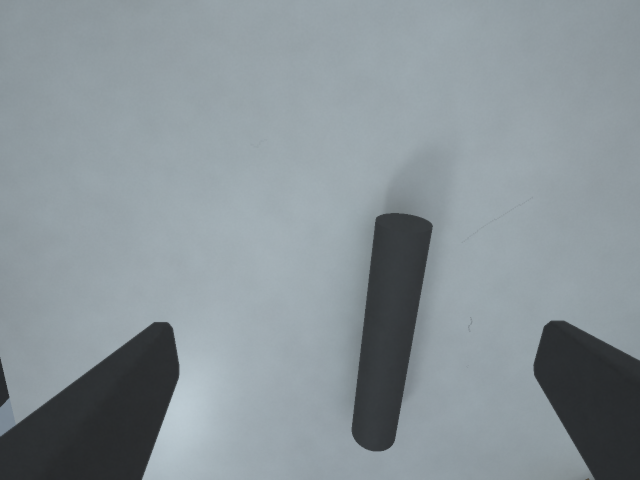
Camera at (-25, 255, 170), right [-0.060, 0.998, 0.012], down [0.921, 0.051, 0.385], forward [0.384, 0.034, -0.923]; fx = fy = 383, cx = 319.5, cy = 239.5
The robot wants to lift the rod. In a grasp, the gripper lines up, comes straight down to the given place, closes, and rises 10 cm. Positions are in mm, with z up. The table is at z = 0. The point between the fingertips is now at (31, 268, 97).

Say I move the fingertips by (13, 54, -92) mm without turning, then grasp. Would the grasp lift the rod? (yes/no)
yes

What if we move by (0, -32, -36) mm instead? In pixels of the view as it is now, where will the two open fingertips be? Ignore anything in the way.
(110, 269) and (377, 269)

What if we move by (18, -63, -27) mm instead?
(2, 329) and (276, 328)

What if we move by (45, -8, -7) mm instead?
(168, 459) and (455, 456)

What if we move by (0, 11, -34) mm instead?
(247, 279) and (514, 279)

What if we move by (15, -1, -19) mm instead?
(197, 347) and (484, 346)

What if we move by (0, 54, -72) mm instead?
(368, 239) and (572, 239)

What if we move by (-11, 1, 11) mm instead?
(158, 339) and (589, 337)
